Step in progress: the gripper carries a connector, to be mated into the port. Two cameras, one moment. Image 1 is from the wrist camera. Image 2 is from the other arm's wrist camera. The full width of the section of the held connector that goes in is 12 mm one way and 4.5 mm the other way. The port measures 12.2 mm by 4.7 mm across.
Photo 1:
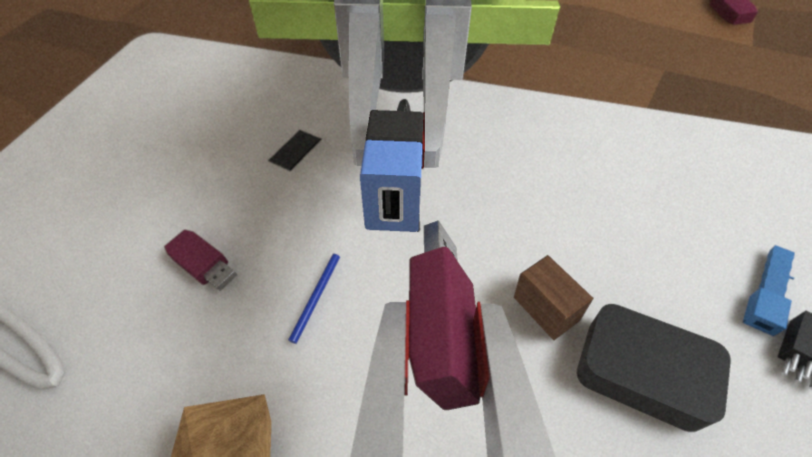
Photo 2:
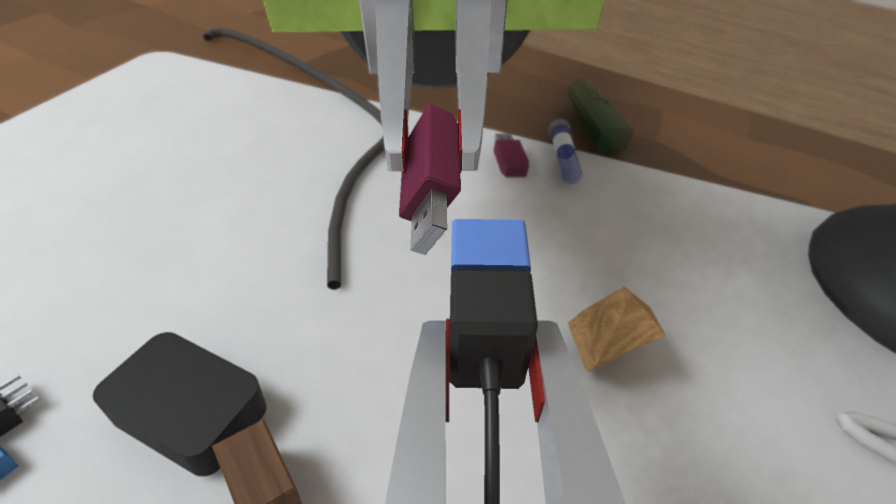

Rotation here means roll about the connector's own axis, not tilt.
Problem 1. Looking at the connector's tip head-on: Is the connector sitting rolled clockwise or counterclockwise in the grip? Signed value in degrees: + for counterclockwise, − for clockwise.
-29

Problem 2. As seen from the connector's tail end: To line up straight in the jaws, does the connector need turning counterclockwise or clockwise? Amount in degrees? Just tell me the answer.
29° clockwise

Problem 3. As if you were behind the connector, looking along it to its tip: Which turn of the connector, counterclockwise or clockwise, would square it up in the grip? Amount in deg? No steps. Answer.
29° clockwise
